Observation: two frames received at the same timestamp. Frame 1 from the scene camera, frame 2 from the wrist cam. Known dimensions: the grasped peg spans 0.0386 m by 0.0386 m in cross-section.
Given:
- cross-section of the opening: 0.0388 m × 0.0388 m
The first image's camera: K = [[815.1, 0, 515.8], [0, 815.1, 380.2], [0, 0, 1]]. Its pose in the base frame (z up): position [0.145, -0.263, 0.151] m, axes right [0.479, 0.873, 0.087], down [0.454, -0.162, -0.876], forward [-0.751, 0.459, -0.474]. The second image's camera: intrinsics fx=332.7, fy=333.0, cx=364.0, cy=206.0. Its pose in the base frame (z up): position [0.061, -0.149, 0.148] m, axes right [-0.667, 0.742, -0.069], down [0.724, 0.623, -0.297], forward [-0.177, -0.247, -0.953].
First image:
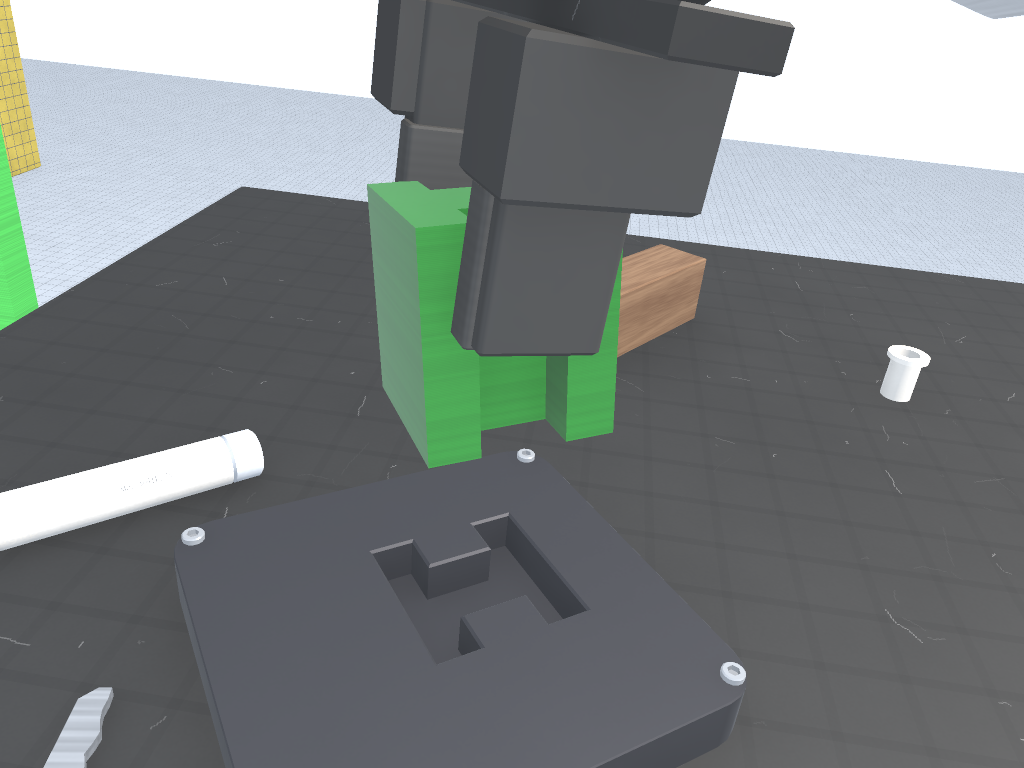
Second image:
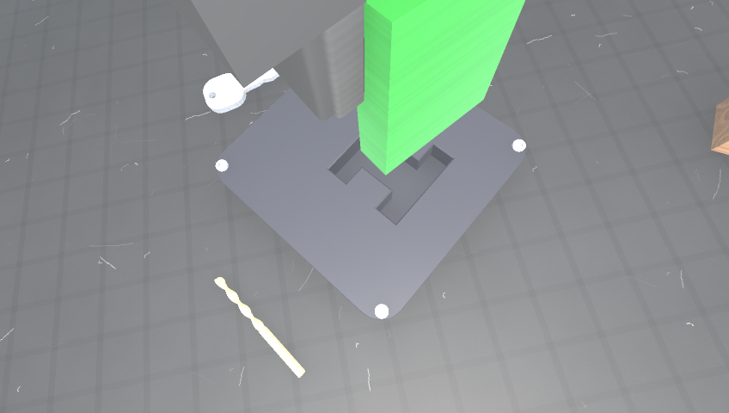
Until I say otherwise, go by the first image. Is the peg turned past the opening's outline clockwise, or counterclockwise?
clockwise
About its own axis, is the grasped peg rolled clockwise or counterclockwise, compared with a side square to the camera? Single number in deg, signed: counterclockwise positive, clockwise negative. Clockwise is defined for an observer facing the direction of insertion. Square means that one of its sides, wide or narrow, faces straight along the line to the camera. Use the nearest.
19
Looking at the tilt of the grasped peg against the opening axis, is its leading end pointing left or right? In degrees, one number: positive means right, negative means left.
5
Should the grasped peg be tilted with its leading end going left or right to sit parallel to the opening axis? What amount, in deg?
left, 5 degrees
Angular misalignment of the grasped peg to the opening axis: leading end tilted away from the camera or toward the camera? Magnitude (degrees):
toward, 4 degrees
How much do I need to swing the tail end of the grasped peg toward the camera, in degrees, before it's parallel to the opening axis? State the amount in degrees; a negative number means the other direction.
4
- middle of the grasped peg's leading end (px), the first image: (491, 408)
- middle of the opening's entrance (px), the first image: (476, 579)
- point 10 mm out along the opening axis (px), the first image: (479, 547)
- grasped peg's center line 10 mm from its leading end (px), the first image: (490, 365)
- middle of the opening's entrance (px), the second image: (390, 163)
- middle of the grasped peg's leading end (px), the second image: (391, 95)
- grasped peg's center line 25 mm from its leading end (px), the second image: (395, 20)
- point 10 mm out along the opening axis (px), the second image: (390, 152)
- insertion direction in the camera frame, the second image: [0.07, 0.30, 0.95]
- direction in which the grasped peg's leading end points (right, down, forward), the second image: [0.04, 0.40, 0.92]
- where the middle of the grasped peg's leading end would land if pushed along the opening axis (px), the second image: (390, 163)
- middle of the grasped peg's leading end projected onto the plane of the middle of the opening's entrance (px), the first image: (476, 579)
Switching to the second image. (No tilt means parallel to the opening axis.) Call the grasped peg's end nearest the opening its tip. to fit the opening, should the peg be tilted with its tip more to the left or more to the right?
right
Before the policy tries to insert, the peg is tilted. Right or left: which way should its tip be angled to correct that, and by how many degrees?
Right, 2 degrees
